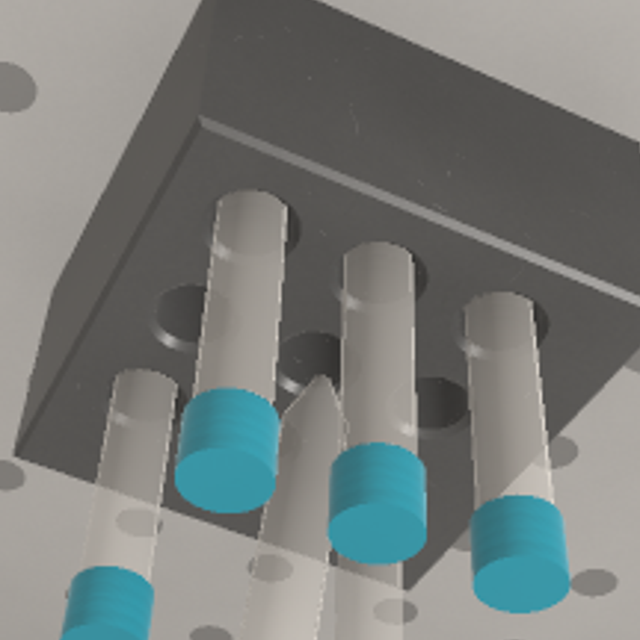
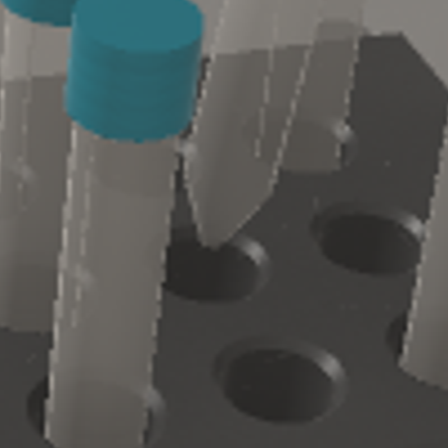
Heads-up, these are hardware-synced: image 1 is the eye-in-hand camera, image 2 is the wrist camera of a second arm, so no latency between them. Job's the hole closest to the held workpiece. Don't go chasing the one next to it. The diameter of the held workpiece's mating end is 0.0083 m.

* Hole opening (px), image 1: [314, 365]
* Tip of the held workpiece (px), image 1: [322, 380]
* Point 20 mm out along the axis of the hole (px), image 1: [309, 485]
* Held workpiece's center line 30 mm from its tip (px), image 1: [288, 574]
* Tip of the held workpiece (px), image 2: [211, 241]
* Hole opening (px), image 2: [207, 263]
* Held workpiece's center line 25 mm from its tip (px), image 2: [269, 19]
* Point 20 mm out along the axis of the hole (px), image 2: [231, 80]
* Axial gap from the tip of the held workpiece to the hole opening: 1.2 mm
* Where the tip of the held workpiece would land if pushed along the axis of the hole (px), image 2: [210, 251]
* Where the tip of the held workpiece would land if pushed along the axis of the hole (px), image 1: [322, 373]
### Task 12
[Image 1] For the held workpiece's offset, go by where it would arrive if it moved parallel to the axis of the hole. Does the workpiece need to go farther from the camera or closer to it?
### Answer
Closer to the camera, by 1.5 mm.
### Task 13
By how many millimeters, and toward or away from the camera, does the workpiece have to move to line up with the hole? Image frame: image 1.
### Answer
1.5 mm toward the camera.
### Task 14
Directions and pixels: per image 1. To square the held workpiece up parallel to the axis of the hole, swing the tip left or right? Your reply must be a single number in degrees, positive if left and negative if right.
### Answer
+5
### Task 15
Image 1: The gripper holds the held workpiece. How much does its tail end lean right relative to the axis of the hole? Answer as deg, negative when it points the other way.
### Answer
-5
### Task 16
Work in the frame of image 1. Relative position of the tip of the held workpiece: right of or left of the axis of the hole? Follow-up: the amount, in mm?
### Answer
Right, 1.0 mm
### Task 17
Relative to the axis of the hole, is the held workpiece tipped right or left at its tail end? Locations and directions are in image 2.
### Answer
Right
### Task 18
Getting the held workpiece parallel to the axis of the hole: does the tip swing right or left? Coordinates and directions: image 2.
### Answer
Right
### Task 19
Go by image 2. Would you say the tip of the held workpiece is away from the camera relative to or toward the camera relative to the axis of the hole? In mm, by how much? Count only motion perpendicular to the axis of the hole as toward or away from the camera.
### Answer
Away, 1.8 mm
